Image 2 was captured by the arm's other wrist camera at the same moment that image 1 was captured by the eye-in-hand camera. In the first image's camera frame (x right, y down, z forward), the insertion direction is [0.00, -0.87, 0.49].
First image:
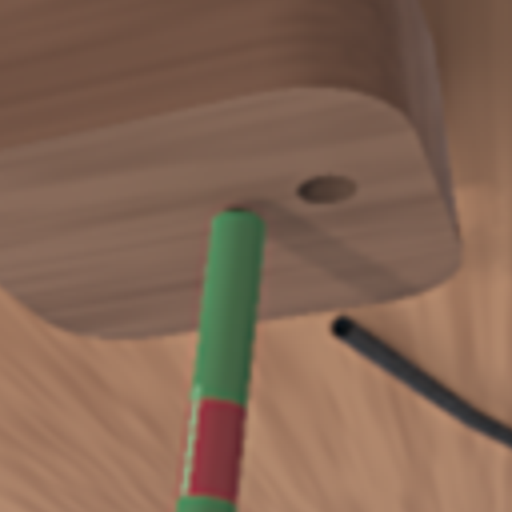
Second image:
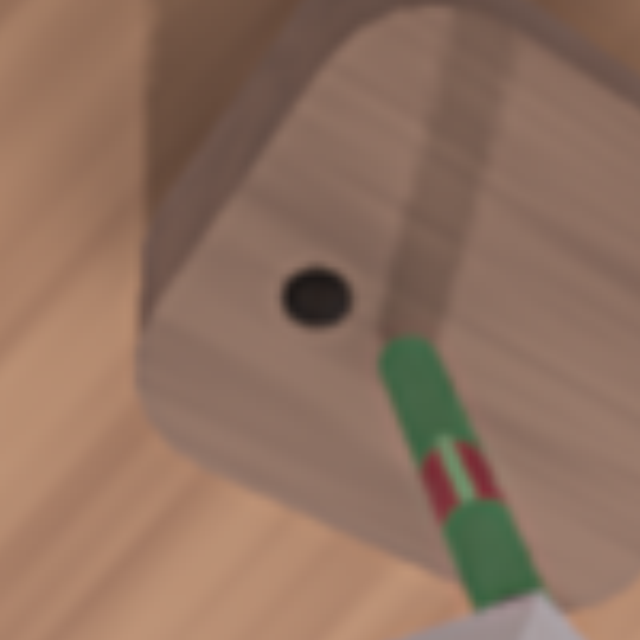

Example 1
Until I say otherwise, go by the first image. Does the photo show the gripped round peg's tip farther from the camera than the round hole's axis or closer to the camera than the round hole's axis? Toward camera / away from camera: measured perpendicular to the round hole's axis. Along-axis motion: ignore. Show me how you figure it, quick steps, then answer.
The first image: tip at [240, 218], round hole at [327, 190]
The second image: tip at [407, 359], round hole at [317, 298]
Let g be the gap along the axis, d the offset away from the first image's camera, and s the offset to the right in the first image
s ≈ -8.2 mm
In the first image it looks 2.0 mm out along the axis: 0.87 g + 0.48 d + 0.02 s = 2.0
In the second image it looks 6.2 mm across the axis (right is positive): 0.81 d - 0.59 s = 6.2
Solving: g = 1.6 mm, d = 1.7 mm
=> Farther

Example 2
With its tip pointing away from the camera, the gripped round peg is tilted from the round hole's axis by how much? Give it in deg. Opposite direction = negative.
0

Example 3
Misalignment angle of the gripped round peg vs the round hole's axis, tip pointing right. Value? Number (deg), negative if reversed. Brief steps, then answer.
Tip at [240, 218]
20 mm back along its center line: [216, 422]
If it were straight, that would be at [248, 423]
The difference has a component of 31.5 px left
At about 11.58 px/mm, that's 31.5 / 11.58 = 2.7 mm
Its tail end leans asin(2.7 / 20) = 8° that way, so its tip points right
=> 8
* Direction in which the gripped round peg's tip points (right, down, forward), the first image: [0.13, -0.87, 0.47]
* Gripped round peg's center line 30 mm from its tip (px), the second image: [487, 548]
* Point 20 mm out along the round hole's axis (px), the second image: [332, 393]
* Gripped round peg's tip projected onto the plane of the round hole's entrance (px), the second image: [405, 352]
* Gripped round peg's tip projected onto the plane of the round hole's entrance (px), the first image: [240, 203]

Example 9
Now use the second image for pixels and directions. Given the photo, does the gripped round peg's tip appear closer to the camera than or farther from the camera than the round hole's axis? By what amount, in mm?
Farther, 6.0 mm
